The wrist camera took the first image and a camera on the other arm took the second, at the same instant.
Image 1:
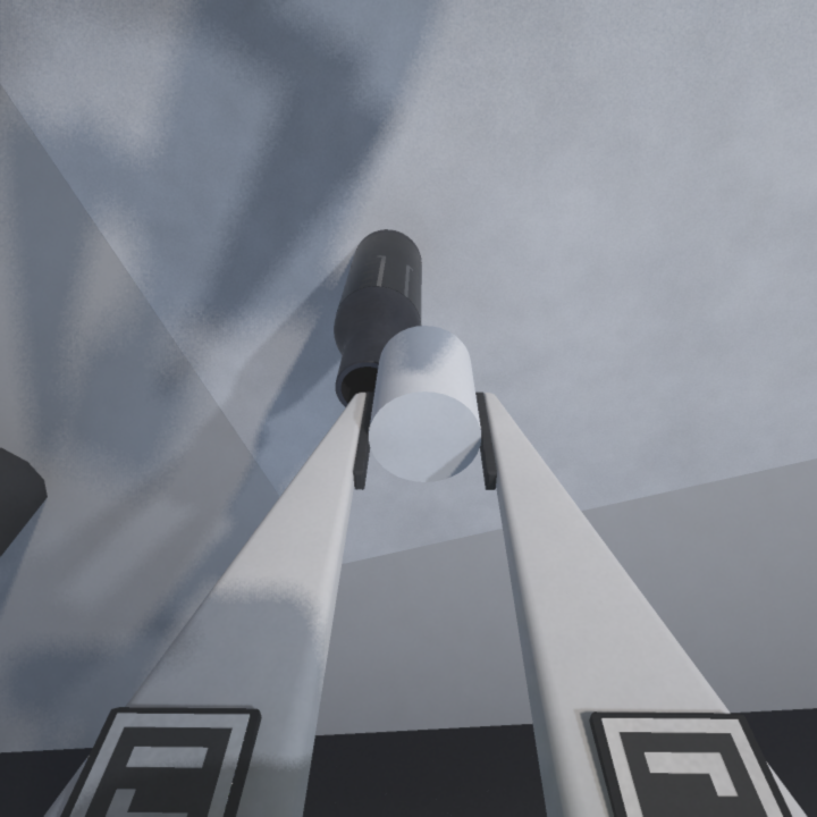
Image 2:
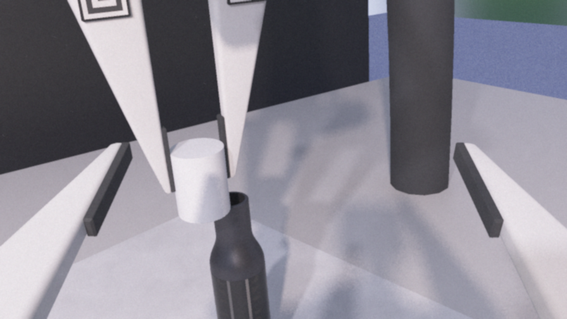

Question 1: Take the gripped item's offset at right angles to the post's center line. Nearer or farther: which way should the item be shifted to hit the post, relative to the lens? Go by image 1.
Farther
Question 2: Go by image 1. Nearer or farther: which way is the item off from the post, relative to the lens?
Nearer
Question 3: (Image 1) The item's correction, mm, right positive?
-14.0 mm
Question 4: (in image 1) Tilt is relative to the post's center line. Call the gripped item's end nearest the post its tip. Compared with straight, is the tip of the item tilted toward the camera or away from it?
The tip is tilted 2° away from the camera.
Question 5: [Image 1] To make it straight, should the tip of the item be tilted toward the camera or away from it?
The tip should be tilted 2° toward the camera.
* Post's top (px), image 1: (368, 390)
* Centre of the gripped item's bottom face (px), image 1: (425, 367)
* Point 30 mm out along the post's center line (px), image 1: (356, 465)
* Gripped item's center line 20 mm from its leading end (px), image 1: (424, 411)
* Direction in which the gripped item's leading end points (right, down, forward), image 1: [0.01, -0.55, 0.83]
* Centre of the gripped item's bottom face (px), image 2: (204, 210)
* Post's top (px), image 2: (229, 199)
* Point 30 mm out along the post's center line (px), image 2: (222, 139)
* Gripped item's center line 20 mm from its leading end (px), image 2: (199, 170)
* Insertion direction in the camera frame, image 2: [0.07, 0.93, 0.37]
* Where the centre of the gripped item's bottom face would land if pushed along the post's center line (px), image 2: (205, 214)
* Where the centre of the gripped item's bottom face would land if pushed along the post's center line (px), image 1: (425, 363)
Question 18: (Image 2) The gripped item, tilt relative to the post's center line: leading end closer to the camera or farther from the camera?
Farther
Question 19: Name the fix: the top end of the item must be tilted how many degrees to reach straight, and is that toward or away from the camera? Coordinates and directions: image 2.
2 degrees away from the camera
